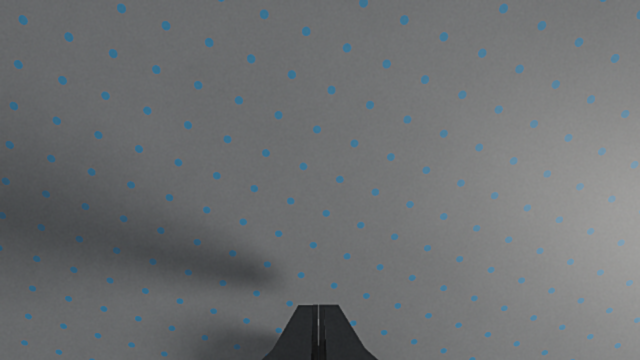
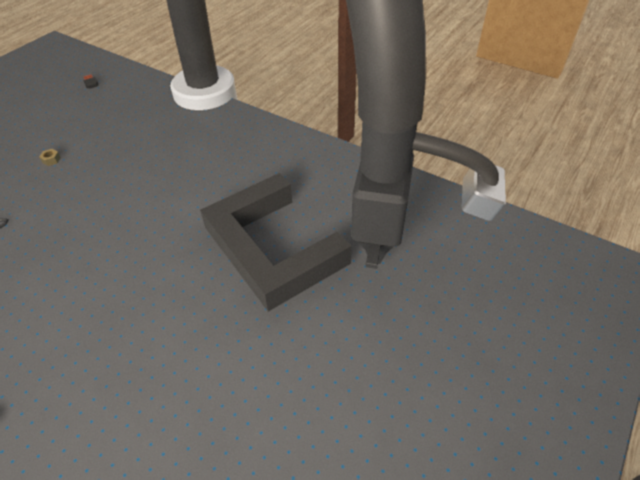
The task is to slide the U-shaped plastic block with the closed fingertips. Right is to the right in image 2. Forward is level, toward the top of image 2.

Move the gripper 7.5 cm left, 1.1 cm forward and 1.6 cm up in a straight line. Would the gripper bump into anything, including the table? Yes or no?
Yes
